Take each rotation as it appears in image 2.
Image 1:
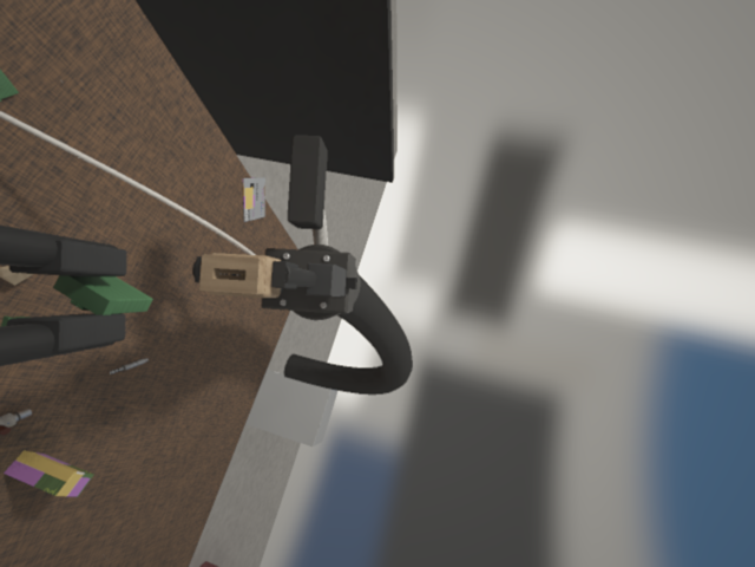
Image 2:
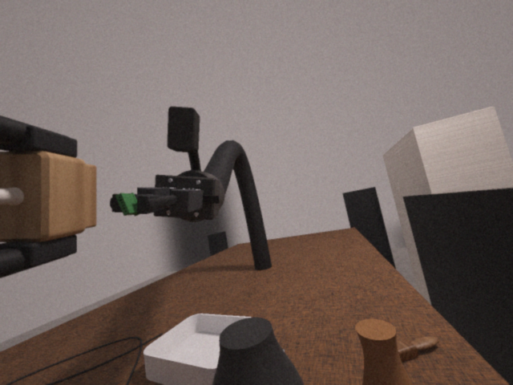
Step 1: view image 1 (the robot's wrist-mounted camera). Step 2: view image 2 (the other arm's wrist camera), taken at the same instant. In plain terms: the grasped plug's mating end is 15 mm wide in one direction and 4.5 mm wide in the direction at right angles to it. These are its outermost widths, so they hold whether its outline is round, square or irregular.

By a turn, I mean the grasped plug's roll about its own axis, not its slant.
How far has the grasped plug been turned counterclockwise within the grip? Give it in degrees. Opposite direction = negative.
+28
